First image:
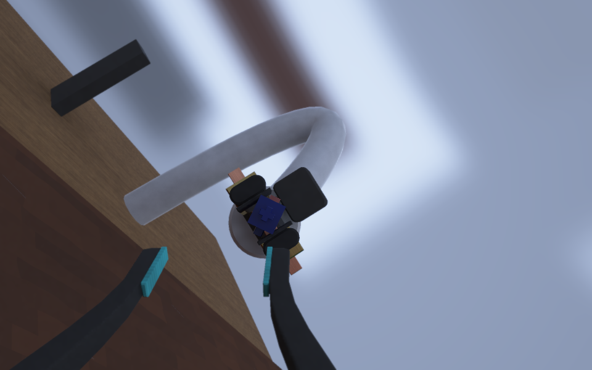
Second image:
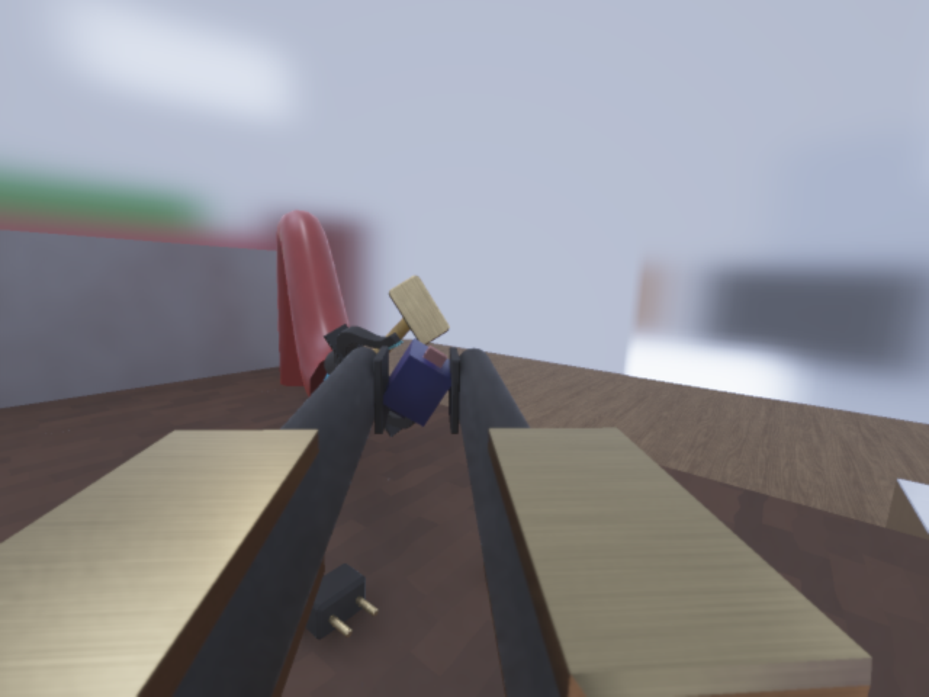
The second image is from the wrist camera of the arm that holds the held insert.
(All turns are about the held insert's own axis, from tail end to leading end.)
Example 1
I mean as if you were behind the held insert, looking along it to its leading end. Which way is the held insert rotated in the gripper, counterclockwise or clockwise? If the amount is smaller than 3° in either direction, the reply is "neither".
Clockwise

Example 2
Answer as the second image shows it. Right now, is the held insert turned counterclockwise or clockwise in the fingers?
Clockwise

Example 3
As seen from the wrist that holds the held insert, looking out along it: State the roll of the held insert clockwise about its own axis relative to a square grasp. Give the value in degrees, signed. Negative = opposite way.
32

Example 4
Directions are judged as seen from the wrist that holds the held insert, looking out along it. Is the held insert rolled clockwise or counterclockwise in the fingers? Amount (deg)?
Clockwise, 32°
